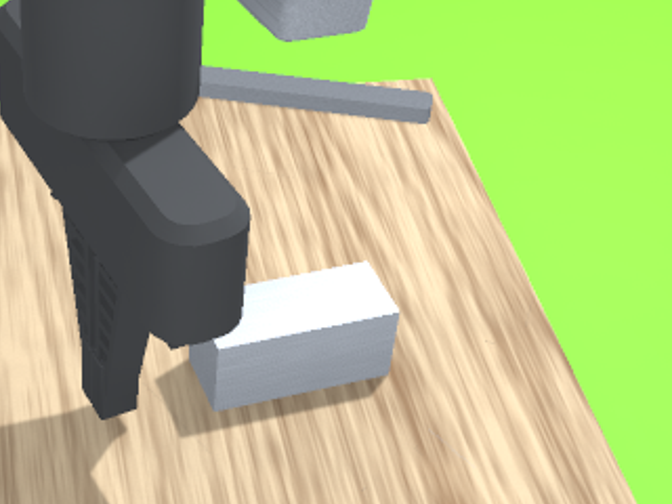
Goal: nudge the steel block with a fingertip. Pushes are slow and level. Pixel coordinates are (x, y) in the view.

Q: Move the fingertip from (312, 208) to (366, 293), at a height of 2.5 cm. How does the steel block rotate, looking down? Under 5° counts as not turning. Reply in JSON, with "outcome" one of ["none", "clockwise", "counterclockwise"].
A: {"outcome": "clockwise"}
